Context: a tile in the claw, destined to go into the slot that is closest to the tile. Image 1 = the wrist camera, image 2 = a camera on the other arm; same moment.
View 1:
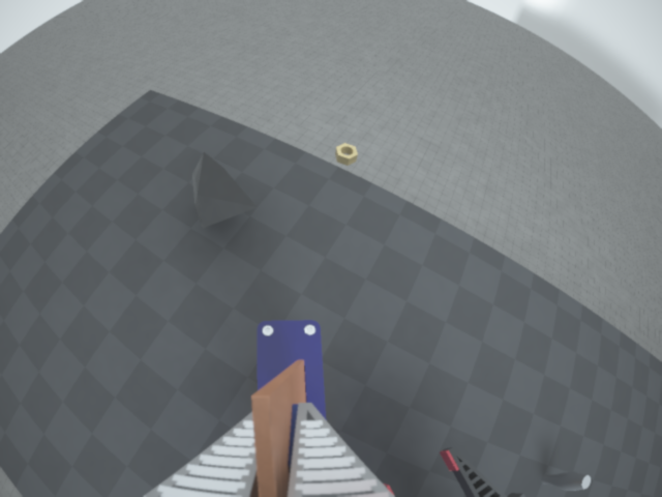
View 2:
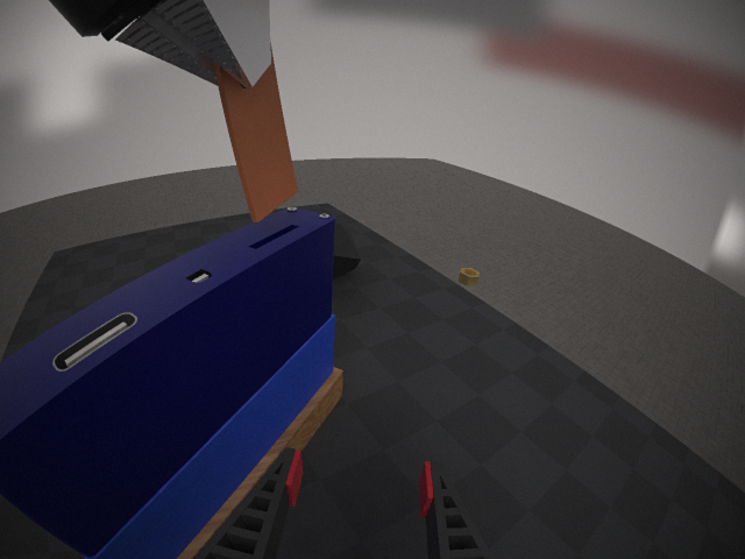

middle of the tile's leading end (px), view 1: (302, 393)
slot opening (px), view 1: (301, 398)
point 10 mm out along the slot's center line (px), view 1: (302, 397)
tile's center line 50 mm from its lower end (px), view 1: (292, 420)
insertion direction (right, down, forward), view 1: [-0.09, 0.48, 0.87]
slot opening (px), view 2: (275, 235)
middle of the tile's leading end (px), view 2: (276, 206)
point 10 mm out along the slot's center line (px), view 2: (275, 215)
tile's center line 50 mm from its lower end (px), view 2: (252, 96)
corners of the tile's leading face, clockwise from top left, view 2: (252, 222), (293, 192), (298, 192), (257, 223)
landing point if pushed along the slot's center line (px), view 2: (277, 234)
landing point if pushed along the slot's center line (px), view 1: (301, 395)
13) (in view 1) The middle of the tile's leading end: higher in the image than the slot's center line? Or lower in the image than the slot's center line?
higher
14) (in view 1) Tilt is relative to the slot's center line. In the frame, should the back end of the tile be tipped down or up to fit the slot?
up
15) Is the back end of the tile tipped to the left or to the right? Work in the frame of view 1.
left
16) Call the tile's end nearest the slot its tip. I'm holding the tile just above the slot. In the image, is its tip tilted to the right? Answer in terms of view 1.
Yes
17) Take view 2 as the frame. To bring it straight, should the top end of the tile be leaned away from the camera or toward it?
Lean it 6 degrees away from the camera.
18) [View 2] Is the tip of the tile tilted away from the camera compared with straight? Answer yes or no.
yes
